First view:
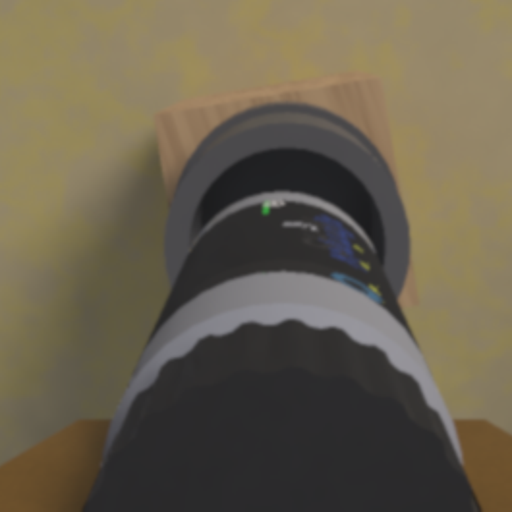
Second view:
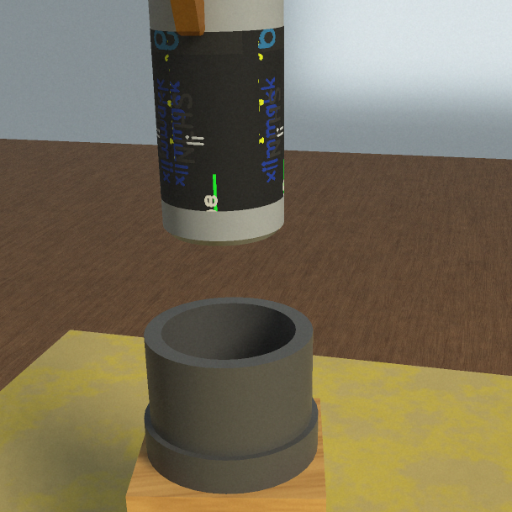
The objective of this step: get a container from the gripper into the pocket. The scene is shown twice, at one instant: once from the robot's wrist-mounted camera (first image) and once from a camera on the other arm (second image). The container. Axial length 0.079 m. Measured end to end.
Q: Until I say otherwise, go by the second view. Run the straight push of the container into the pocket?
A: Yes. It's lined up and straight, so slide it straight in.
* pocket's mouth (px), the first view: [287, 245]
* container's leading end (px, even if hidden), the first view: [282, 291]
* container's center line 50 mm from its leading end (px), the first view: [282, 416]
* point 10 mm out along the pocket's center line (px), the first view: [287, 257]
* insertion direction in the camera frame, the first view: [0.00, 0.00, 1.00]
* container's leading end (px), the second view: [223, 228]
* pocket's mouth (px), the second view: [228, 329]
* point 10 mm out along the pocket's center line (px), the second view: [227, 298]
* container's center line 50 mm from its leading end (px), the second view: [217, 42]
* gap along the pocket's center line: 31 mm
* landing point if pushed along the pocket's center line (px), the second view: [227, 327]
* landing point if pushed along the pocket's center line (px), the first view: [282, 249]
